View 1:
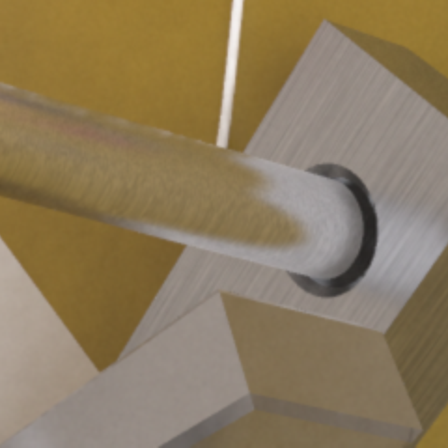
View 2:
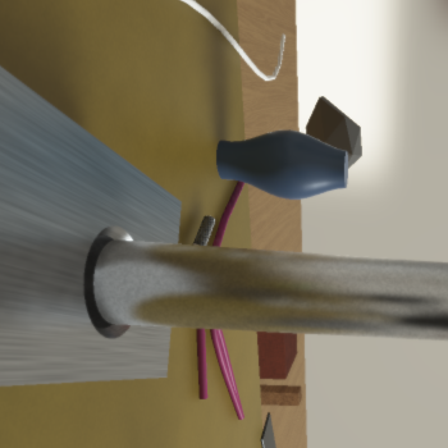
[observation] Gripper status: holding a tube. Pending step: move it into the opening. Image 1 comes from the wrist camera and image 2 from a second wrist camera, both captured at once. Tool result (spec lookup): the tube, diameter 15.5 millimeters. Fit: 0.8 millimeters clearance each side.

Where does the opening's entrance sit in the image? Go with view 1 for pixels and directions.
(324, 228)
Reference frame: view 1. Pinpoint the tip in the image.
(323, 227)
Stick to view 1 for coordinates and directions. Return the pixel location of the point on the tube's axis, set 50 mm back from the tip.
(52, 153)
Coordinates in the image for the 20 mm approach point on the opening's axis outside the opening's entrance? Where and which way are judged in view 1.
(221, 199)
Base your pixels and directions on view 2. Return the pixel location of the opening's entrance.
(115, 282)
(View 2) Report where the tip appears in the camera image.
(116, 282)
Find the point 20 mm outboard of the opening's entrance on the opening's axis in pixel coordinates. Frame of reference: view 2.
(229, 288)
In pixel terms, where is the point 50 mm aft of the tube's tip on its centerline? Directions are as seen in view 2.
(391, 298)
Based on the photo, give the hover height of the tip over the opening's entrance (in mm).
0 mm
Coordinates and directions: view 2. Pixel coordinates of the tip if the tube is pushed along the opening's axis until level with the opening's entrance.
(115, 282)
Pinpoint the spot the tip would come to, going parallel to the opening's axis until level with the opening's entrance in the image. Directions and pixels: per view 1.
(324, 228)
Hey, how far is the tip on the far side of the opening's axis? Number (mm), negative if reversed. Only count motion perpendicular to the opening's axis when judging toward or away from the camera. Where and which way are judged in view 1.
0
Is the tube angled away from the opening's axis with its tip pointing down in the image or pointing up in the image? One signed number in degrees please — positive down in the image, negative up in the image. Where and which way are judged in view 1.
0
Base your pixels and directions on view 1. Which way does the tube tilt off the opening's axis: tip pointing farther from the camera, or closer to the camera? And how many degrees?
0 degrees
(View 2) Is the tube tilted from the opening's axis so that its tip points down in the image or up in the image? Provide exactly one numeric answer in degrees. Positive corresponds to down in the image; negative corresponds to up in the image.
0
